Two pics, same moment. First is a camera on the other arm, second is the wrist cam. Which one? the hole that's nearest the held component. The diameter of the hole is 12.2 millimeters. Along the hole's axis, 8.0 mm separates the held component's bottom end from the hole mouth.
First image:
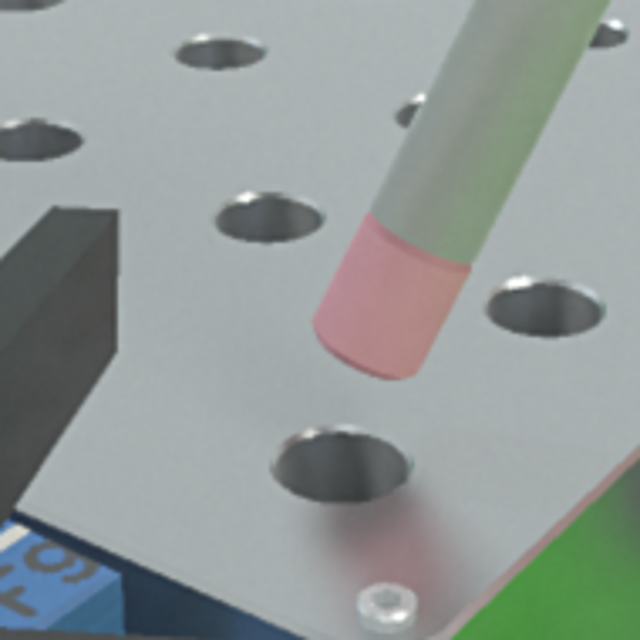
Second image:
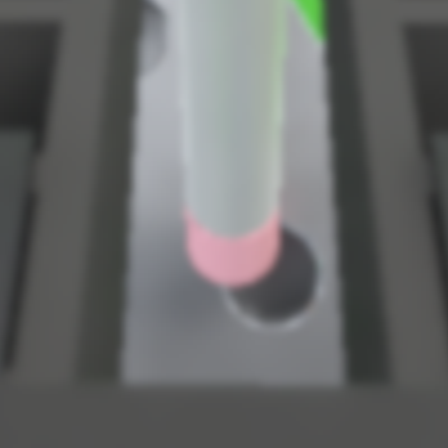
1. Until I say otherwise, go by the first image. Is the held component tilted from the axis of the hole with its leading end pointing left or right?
left
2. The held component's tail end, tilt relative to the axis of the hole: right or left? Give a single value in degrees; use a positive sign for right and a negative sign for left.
25
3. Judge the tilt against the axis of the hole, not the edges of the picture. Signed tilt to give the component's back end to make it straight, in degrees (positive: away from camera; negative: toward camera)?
-9°
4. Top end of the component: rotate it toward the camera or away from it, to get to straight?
Toward
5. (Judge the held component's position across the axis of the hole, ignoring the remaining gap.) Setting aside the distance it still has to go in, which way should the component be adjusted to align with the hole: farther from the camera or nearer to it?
Nearer
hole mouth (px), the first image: (341, 463)
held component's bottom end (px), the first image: (360, 354)
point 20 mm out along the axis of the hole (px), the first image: (343, 268)
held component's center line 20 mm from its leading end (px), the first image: (457, 166)
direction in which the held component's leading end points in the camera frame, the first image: [-0.45, 0.87, 0.19]
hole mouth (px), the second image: (272, 275)
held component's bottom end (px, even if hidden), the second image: (232, 245)
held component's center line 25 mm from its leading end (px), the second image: (232, 145)
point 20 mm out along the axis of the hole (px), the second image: (270, 280)
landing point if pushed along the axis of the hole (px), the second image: (234, 244)
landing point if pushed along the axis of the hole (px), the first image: (360, 429)
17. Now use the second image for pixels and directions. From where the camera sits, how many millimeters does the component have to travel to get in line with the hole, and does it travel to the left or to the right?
4.8 mm, to the right
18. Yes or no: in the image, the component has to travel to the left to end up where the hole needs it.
No
